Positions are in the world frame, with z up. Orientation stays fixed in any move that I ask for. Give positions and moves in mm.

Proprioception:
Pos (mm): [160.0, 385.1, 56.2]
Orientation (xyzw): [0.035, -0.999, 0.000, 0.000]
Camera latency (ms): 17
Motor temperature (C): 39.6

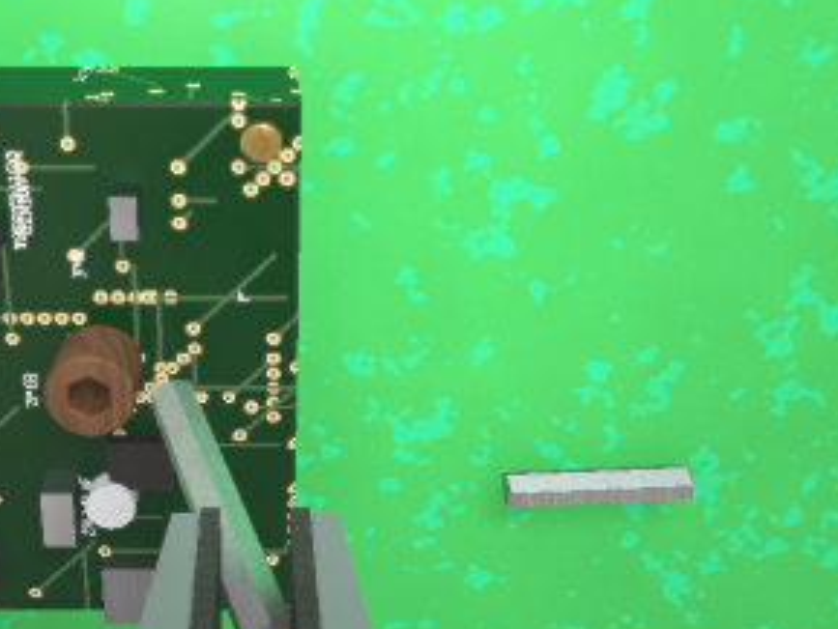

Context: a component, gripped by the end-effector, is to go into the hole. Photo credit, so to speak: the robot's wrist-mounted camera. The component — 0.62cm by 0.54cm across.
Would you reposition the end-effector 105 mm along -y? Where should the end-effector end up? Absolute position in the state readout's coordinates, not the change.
[160.0, 280.1, 56.2]
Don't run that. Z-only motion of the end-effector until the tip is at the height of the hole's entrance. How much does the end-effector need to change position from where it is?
[0.0, 0.0, -1.4]
